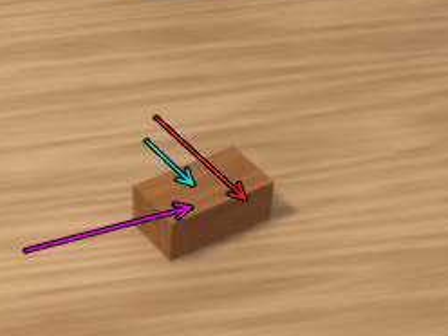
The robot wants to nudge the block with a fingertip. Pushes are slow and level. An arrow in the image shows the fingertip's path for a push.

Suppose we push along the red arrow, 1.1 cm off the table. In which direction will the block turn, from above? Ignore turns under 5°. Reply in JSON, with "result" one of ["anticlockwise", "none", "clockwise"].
{"result": "clockwise"}
